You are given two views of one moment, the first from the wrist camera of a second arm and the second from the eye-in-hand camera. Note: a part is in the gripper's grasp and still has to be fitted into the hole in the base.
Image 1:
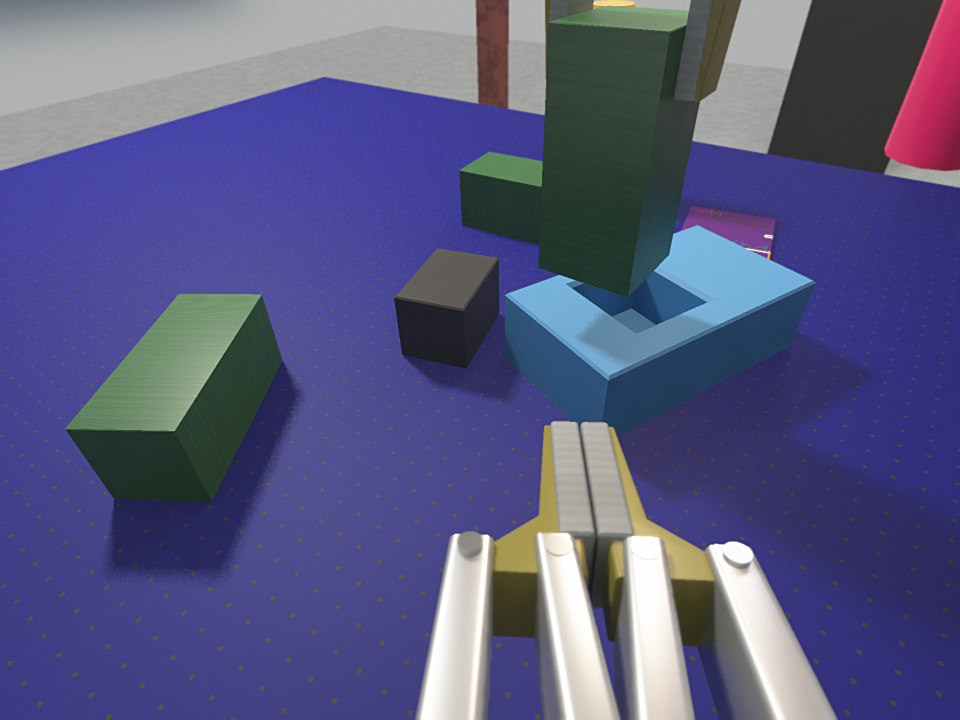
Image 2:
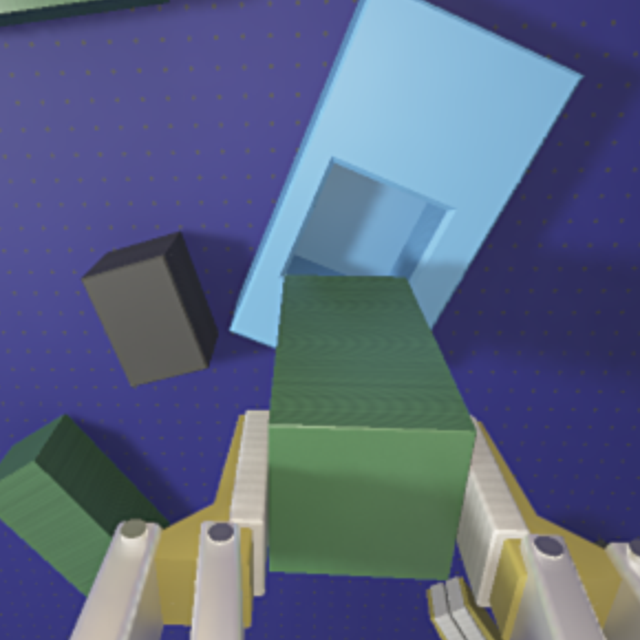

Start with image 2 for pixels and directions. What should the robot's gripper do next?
Turn the part 22° clockwise, as seen from its rear end. Shift the part 14.1 mm to the right and 20.3 mm toward the viewer. Then slide it straight in.
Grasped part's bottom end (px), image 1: [604, 262]
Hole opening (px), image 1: [638, 291]
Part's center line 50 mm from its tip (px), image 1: [619, 139]
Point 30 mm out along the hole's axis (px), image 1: [648, 231]
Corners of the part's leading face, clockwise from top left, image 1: [538, 268], [584, 232], [669, 255], [627, 298]
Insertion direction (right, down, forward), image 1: [0.03, 0.77, 0.63]
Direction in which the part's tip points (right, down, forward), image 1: [0.03, 0.78, 0.62]
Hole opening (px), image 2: [364, 245]
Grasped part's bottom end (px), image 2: [341, 330]
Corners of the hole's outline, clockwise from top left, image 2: [334, 163], [448, 212], [390, 317], [285, 275]
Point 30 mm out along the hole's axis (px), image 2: [373, 272]
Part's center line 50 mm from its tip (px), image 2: [351, 408]
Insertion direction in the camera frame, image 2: [0.07, -0.46, 0.89]
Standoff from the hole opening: 23.6 mm
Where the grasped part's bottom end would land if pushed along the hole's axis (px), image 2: [337, 304]
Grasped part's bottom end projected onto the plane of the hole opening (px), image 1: [598, 309]
